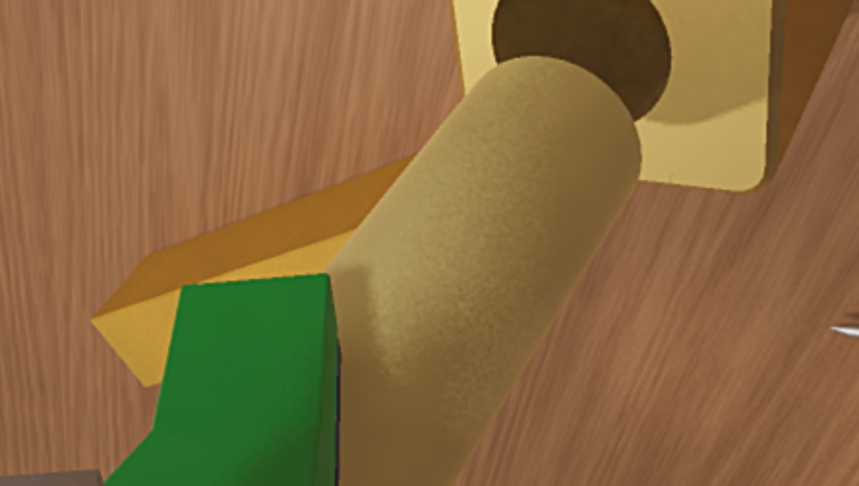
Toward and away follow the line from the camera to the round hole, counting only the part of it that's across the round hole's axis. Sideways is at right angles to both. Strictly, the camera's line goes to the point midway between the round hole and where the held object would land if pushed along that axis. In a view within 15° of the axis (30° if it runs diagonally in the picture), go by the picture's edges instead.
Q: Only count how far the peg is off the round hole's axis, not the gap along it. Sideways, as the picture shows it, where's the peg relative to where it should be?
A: Too far right

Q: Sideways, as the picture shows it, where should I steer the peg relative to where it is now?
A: Further left

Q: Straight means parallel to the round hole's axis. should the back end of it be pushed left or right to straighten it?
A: right

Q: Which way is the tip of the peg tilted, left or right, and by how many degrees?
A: Right, 2 degrees

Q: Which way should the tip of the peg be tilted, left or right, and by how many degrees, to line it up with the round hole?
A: Left, 2 degrees

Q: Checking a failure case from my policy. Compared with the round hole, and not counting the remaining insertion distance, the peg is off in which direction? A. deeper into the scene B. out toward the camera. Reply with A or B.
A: A
